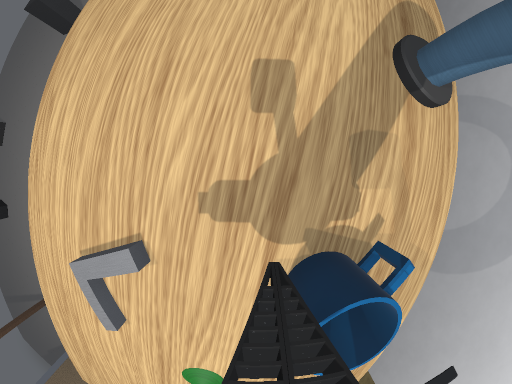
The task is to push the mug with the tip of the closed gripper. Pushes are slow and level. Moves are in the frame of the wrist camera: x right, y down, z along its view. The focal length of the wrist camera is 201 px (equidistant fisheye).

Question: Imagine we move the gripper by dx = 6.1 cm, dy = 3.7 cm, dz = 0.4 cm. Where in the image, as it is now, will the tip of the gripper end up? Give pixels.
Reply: [361, 308]

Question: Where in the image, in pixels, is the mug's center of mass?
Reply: [338, 302]

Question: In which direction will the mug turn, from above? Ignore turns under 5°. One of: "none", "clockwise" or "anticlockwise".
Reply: clockwise
